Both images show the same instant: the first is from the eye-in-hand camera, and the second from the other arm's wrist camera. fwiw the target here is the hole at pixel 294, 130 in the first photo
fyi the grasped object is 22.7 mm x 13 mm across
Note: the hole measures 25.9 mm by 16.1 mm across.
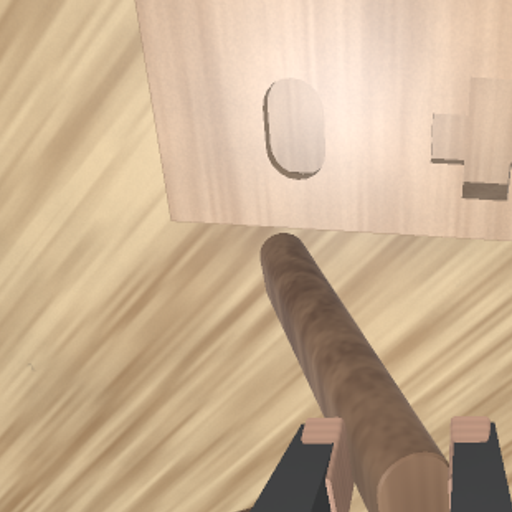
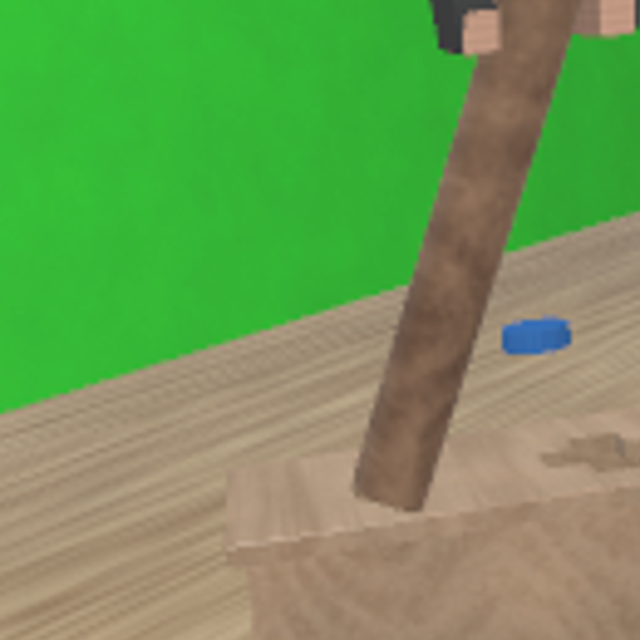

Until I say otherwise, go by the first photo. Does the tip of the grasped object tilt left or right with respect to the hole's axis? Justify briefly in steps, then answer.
Tip at (285, 270)
50 mm back along its center line: (330, 352)
If it were straight, that would be at (236, 358)
The difference has a component of 89.5 px right
At about 4.39 px/mm, that's 89.5 / 4.39 = 20.4 mm
Its tail end leans asin(20.4 / 50) = 24° that way, so its tip points left
Answer: left

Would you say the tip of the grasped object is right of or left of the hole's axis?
left

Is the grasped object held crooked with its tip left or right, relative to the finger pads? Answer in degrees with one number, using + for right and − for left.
-24

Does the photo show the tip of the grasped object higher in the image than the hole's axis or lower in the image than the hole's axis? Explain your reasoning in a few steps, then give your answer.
Tip at (285, 270), hole at (294, 130)
Gap along the axis ≈ 9.0 mm
Pushed straight in, it lands at (292, 258)
Its miss has a component of 128.8 px down in the image
Scale that way ≈ 3.56 px/mm
Offset = 128.8 / 3.56 = 36.2 mm
Answer: lower

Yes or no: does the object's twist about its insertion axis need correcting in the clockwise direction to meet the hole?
Yes

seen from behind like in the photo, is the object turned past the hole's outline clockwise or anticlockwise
anticlockwise

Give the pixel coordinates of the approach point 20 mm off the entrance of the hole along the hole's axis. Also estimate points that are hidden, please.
(277, 149)

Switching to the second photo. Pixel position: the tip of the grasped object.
(387, 493)

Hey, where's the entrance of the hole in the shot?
(387, 485)

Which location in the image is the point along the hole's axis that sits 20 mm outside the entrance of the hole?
(376, 401)

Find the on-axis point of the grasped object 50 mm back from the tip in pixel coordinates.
(460, 252)

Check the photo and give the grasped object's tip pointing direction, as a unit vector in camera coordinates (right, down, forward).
[-0.29, 0.92, 0.26]

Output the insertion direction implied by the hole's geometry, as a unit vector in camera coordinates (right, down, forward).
[0.12, 0.94, 0.33]

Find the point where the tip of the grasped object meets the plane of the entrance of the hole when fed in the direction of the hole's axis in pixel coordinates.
(392, 535)
